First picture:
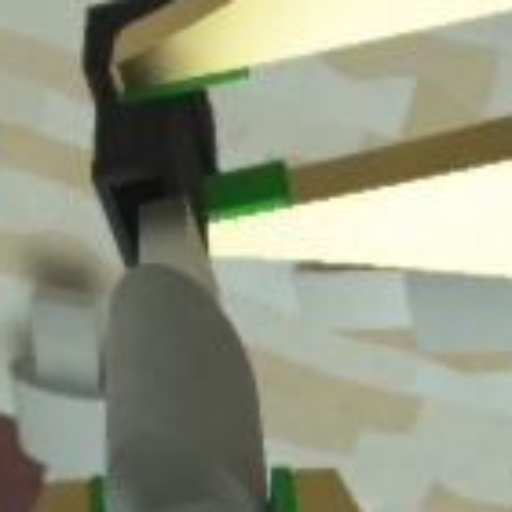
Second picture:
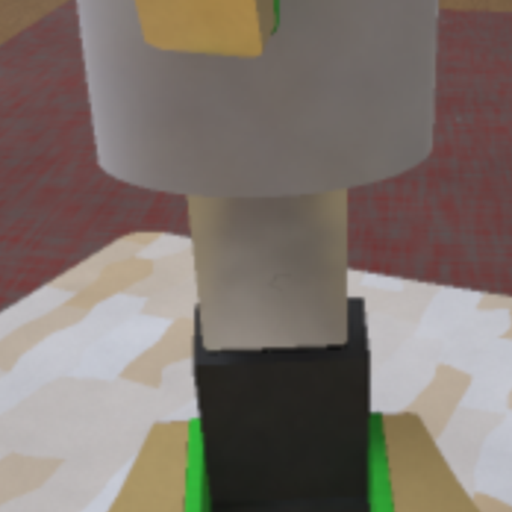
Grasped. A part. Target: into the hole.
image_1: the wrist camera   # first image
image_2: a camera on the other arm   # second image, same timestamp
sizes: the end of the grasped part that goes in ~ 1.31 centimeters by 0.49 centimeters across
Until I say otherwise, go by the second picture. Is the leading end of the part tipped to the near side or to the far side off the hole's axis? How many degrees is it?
0.0°

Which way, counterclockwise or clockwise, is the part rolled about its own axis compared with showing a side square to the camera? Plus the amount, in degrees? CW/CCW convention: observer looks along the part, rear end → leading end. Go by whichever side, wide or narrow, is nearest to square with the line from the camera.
clockwise, 0.7°

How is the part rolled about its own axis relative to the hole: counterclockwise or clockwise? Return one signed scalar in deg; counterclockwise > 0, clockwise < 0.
0.6

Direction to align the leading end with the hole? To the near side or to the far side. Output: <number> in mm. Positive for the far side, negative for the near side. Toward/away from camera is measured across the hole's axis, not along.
2.8

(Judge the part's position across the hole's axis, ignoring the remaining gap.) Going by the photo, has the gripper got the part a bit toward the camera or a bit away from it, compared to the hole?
A bit toward the camera, 2.8 mm.
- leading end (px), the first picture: (180, 245)
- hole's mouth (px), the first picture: (153, 231)
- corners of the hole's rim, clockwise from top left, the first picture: (110, 188), (159, 176), (194, 273), (147, 284)
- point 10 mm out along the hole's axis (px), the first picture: (153, 288)
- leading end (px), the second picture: (274, 329)
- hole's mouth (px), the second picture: (280, 330)
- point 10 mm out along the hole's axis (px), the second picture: (276, 253)
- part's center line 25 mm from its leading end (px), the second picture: (262, 109)
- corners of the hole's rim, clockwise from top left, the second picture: (211, 313), (348, 308), (352, 347), (209, 352)
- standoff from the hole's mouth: 3.0 mm
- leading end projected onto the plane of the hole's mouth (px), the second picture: (276, 351)
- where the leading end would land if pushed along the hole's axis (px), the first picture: (179, 229)
